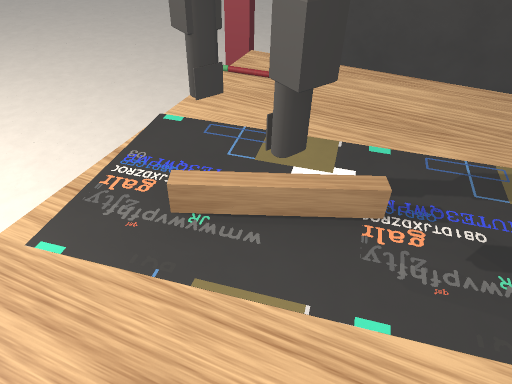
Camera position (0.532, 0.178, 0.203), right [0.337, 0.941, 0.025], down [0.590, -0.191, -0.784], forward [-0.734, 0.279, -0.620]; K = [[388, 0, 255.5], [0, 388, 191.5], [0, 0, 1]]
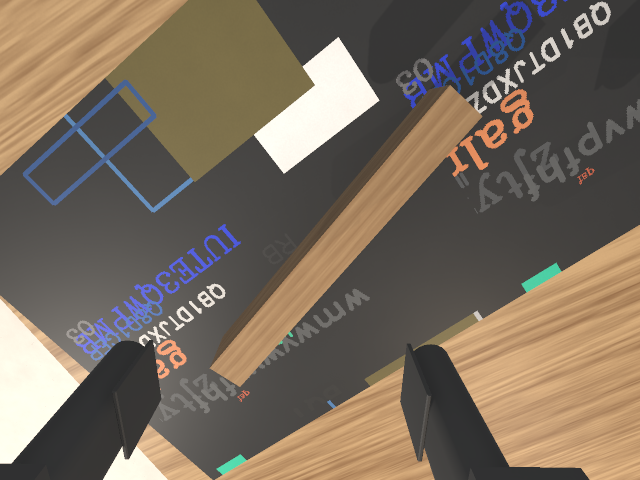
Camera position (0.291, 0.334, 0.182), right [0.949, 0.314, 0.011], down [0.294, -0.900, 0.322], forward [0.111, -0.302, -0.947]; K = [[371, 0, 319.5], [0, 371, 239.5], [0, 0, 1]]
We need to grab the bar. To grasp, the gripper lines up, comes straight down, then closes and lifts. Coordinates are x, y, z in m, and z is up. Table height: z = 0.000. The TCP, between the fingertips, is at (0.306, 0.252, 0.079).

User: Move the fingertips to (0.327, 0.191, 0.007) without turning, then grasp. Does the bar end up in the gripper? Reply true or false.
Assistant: false

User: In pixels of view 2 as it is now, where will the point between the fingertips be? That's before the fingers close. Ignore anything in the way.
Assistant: (297, 383)

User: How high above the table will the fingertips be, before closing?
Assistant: 0.007 m
